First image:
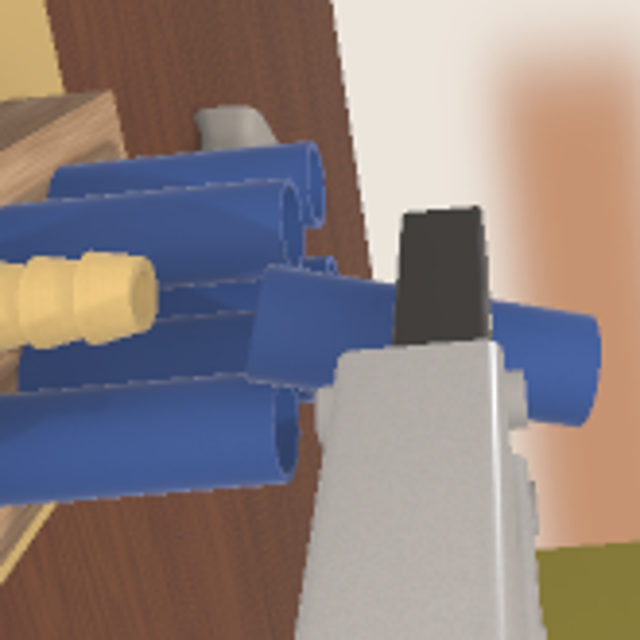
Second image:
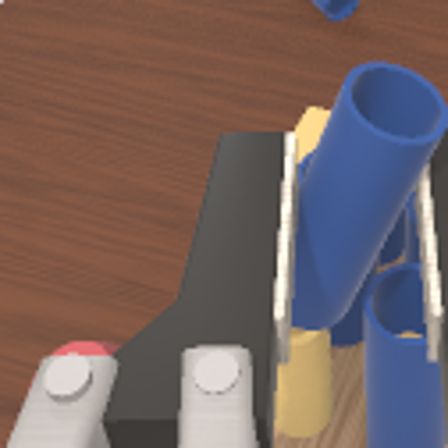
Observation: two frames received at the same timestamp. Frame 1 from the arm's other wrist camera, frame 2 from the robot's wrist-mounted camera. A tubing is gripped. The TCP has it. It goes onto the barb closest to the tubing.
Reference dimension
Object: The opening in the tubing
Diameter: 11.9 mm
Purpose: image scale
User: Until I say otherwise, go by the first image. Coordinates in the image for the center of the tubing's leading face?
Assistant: (256, 321)

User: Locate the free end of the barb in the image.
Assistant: (144, 293)

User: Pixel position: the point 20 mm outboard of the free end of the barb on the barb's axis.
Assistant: (305, 278)

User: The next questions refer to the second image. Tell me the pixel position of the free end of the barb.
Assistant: (294, 320)

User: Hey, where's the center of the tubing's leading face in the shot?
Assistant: (305, 289)

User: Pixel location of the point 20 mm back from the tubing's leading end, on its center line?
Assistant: (345, 206)

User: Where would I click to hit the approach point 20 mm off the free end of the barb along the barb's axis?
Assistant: (287, 242)

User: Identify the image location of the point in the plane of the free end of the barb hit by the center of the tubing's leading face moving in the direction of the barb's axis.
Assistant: (309, 342)

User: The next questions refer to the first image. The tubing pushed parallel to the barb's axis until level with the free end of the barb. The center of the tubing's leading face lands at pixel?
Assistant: (142, 332)

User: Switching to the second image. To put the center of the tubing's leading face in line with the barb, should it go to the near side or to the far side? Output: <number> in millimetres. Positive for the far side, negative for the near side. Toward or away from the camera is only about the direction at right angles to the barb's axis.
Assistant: 4.3

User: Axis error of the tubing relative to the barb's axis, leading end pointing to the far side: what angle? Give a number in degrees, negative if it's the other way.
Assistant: 3.1

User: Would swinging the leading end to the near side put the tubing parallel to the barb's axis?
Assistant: Yes

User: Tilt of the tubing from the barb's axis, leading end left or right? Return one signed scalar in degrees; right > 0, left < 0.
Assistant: -18.4

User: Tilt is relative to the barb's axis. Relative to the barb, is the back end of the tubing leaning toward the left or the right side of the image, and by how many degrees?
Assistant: Toward the right side, 18.4 degrees

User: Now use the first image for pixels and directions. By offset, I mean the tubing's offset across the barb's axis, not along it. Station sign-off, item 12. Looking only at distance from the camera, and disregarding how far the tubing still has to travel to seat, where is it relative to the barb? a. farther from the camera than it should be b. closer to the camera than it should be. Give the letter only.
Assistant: b

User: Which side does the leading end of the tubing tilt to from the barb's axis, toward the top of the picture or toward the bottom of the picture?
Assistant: Up

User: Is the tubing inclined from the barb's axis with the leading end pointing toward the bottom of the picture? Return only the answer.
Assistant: No
